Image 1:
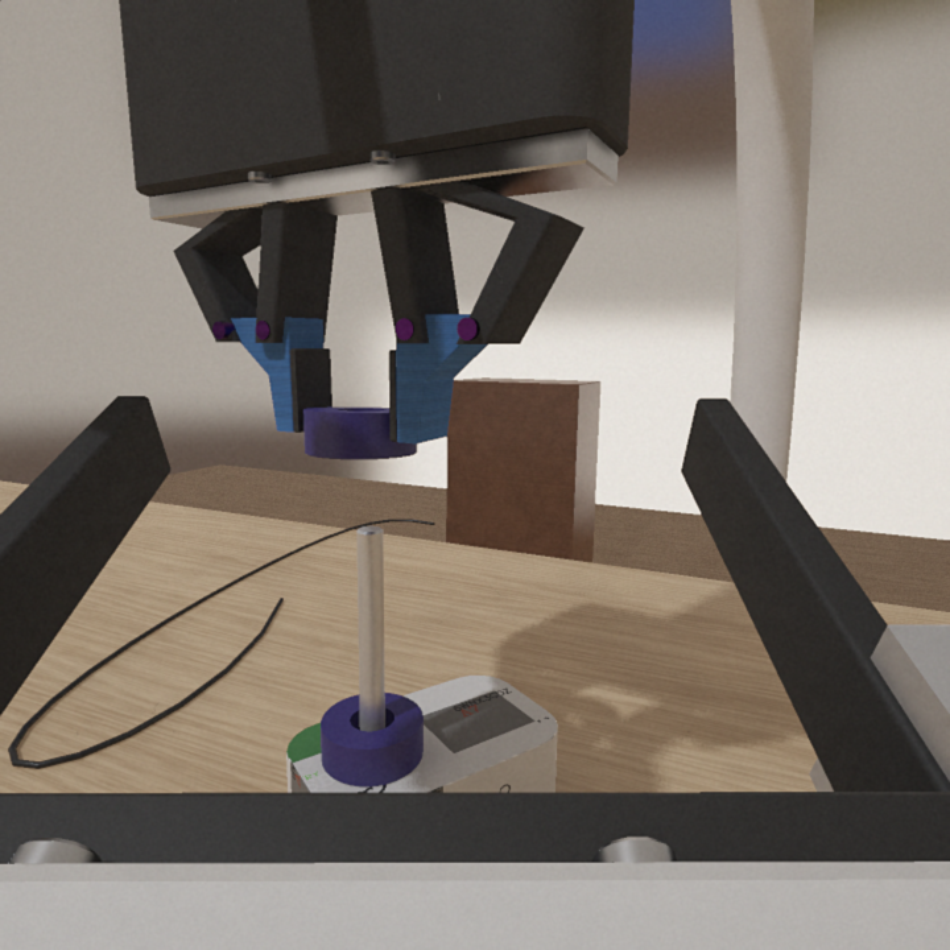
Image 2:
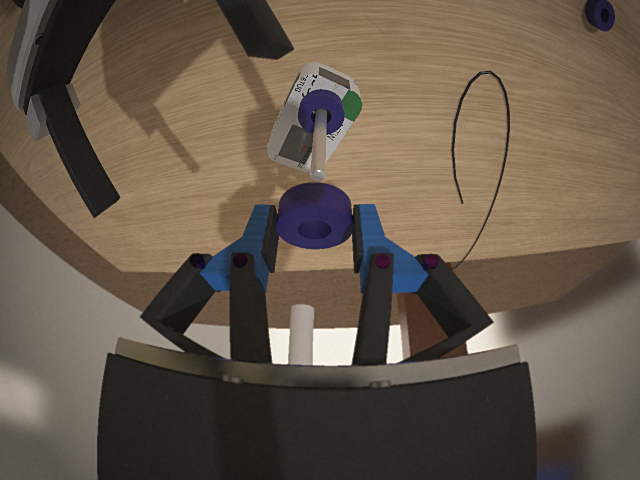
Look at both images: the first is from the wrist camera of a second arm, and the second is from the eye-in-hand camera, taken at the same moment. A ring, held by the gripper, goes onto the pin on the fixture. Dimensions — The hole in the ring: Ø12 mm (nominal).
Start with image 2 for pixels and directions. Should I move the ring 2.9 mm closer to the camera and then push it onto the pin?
No. That move goes the wrong way. Move the ring 2.9 mm farther from the camera. Then guide it straight on.
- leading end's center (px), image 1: (362, 452)
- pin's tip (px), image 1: (370, 528)
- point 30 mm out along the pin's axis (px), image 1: (368, 412)
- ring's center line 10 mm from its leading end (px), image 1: (361, 412)
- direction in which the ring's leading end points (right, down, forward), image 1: [-0.02, 0.99, 0.13]
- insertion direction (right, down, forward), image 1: [-0.02, 0.99, 0.17]
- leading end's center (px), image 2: (315, 206)
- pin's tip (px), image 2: (317, 176)
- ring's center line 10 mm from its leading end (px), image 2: (314, 228)
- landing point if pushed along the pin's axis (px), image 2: (317, 171)
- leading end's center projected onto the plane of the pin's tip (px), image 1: (363, 531)
